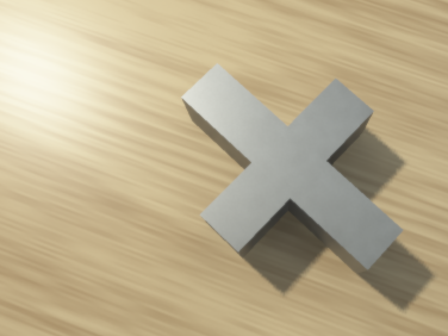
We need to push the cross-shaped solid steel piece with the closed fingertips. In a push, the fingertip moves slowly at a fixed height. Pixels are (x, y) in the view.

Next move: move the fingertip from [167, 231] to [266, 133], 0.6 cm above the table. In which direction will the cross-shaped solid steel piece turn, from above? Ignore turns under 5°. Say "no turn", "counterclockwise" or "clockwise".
clockwise
